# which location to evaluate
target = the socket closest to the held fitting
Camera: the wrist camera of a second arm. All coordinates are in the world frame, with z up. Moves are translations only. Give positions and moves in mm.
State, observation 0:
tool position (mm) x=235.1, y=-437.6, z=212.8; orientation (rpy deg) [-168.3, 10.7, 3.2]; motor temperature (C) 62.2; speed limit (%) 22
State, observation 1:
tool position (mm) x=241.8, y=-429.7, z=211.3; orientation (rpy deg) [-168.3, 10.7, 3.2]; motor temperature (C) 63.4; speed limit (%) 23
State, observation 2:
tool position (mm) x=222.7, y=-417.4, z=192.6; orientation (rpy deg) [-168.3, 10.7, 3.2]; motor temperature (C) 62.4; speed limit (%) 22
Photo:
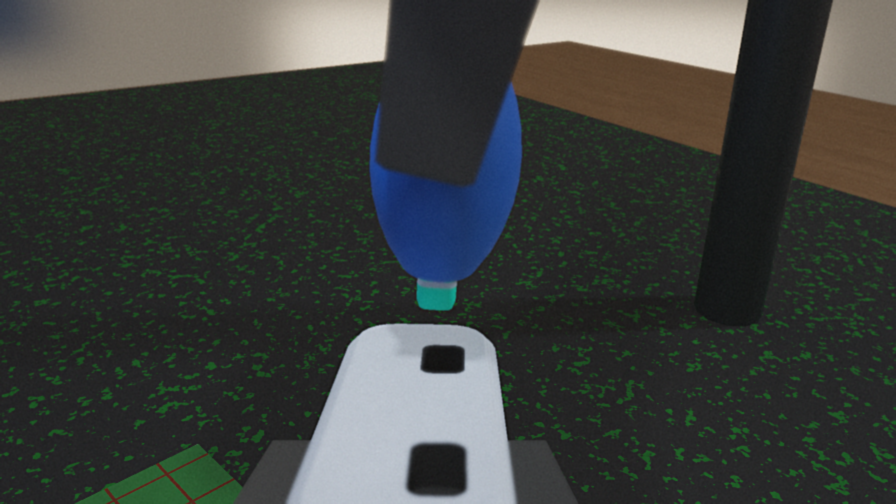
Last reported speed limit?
22%

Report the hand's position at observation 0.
x=235.1, y=-437.6, z=212.8
